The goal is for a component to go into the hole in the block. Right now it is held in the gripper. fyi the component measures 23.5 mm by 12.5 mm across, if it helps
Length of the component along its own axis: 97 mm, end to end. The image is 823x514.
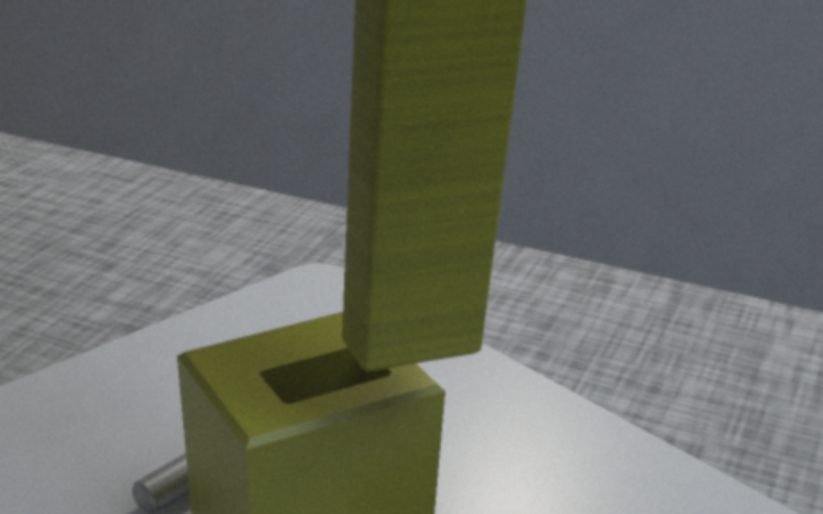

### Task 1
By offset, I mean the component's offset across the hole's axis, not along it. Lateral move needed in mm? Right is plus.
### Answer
-16 mm
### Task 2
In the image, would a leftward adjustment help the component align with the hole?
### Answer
Yes
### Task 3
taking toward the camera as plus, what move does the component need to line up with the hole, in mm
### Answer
-12 mm
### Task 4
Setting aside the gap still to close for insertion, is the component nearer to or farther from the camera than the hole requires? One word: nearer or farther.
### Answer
nearer
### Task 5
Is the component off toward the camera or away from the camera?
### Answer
toward the camera
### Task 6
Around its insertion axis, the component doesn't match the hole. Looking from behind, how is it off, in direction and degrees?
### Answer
Clockwise by 8°
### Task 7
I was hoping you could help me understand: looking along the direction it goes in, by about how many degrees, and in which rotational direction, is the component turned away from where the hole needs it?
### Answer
8° clockwise
